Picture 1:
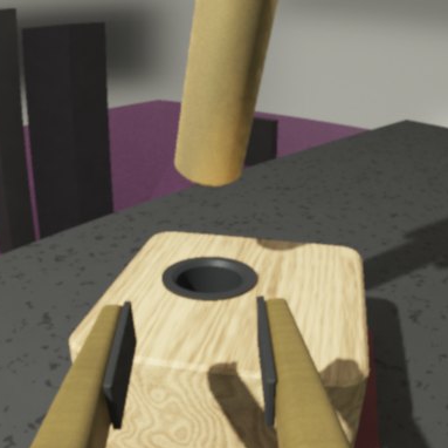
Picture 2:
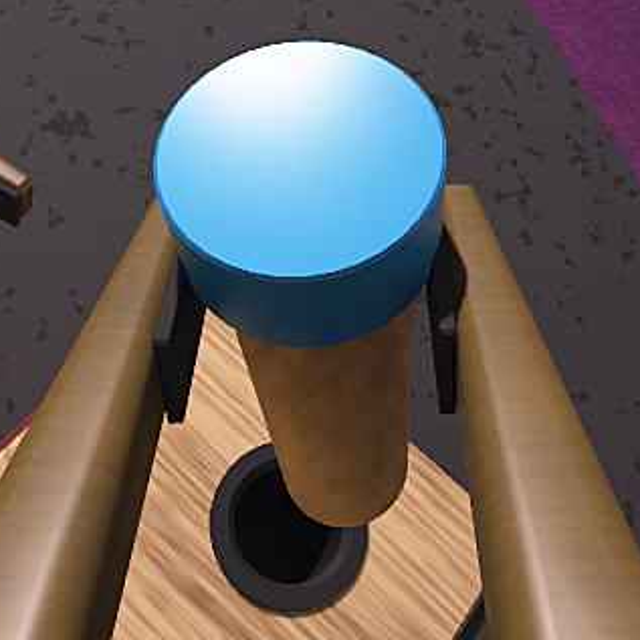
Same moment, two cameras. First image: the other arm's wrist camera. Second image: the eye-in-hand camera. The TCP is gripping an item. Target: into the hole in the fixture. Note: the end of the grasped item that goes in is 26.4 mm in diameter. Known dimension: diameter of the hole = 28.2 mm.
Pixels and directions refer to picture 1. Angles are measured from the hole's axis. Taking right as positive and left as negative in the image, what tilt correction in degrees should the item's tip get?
7.9°
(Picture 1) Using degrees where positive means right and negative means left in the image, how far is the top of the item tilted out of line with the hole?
7.9°
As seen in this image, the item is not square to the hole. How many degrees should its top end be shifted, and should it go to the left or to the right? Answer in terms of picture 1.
7.9 degrees, to the left
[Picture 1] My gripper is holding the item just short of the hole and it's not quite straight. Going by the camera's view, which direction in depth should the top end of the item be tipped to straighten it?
Away from the camera
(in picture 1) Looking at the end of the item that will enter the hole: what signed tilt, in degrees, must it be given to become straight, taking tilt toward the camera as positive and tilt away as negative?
18.6°
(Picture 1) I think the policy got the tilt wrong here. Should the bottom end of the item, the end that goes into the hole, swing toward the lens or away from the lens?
toward
